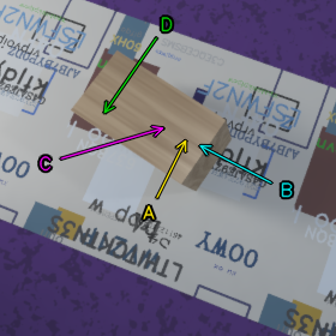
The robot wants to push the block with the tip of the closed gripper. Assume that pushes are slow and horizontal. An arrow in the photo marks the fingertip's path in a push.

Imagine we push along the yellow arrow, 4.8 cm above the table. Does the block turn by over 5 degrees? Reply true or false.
true
